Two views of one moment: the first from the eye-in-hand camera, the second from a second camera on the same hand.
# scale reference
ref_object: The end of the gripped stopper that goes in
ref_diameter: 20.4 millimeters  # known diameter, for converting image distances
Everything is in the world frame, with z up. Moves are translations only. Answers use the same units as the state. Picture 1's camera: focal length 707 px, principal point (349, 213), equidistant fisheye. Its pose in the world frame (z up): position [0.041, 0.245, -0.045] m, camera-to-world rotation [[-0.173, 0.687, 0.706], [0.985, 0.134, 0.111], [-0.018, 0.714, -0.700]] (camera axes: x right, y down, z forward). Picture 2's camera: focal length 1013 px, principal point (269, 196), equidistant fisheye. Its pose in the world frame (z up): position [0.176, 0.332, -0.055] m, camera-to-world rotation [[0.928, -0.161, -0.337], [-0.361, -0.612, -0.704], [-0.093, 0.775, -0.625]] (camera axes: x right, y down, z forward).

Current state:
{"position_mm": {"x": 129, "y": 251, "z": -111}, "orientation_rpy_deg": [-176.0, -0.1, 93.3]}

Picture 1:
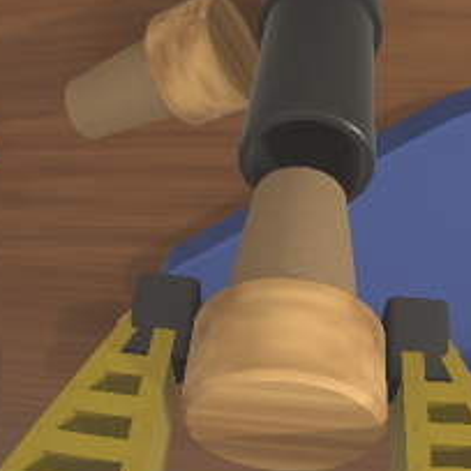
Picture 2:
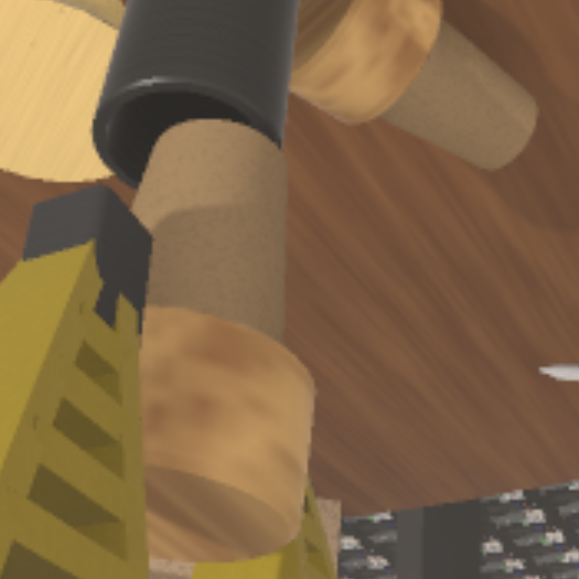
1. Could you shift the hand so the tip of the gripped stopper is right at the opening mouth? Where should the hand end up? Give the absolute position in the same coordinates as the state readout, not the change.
{"x": 124, "y": 251, "z": -115}
